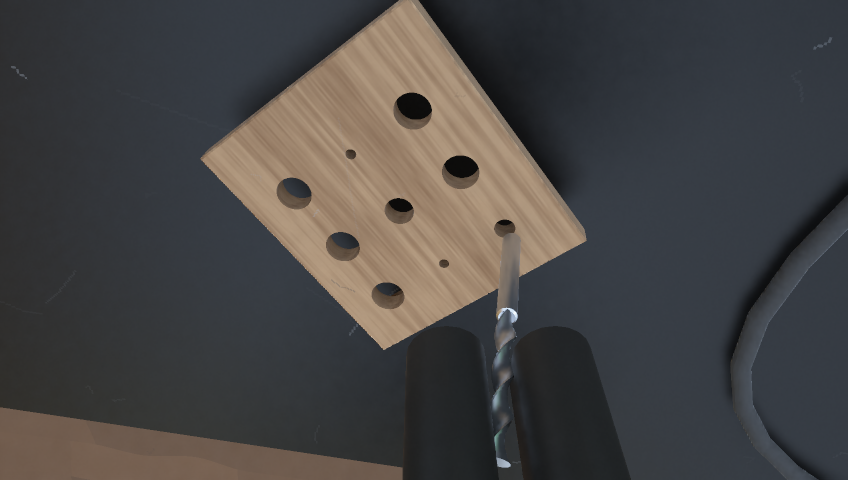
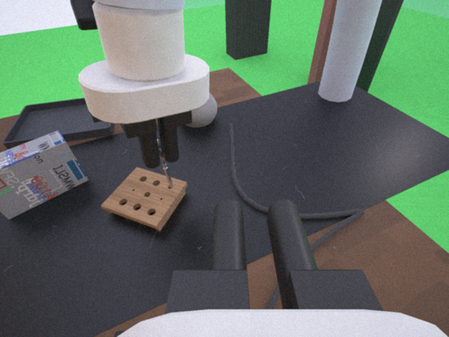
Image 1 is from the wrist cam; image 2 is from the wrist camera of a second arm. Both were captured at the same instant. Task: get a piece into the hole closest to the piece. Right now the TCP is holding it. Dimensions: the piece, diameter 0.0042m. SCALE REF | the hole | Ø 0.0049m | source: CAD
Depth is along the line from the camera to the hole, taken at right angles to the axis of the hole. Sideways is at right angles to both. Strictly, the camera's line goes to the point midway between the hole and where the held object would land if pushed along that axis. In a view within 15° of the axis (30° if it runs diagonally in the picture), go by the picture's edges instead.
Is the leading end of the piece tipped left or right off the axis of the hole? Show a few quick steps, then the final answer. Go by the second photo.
Leading end at [171, 186]
50 mm back along its center line: [160, 152]
If it were straight, that would be at [162, 151]
The difference has a component of 2.4 px left
At about 1.09 px/mm, that's 2.4 / 1.09 = 2.2 mm
Its rear end leans asin(2.2 / 50) = 3° that way, so its leading end points right
Answer: Right

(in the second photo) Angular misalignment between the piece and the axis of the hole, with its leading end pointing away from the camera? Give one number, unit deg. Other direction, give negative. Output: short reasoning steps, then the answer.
If it were straight, the piece would be seen about 43° from end-on
It's seen about 43° from end-on
Its rear end leans 43 - 43 = 0°
Answer: 0

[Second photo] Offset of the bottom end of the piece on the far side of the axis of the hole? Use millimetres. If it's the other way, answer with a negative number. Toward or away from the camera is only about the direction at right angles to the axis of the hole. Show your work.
The second photo: leading end at [171, 186], hole at [170, 187]
The first photo: leading end at [511, 239], hole at [504, 228]
Let g be the gap along the axis, d the offset away from the second photo's camera, and s the offset to the right in the second photo
s ≈ 1.9 mm
In the second photo it looks 0.6 mm out along the axis: 0.68 g + 0.73 d = 0.6
In the first photo it looks 2.5 mm out along the axis: 0.51 g - 0.83 d + 0.22 s = 2.5
Solving: g = 2.2 mm, d = -1.2 mm
Answer: -1.2
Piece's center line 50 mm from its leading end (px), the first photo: [501, 393]
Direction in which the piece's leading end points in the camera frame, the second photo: [0.06, 0.69, 0.72]
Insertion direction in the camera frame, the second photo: [0.02, 0.71, 0.70]
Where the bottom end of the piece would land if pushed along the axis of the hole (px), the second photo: [171, 187]
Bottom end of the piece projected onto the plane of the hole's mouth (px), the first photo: [511, 234]

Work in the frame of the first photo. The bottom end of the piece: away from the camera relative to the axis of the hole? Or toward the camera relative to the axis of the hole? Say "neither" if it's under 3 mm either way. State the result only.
neither

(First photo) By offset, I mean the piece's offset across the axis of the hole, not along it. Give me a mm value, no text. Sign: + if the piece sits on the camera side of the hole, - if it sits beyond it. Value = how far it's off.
-1.7

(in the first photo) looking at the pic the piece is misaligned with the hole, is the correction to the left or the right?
to the left

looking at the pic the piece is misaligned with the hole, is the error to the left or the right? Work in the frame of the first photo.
to the right
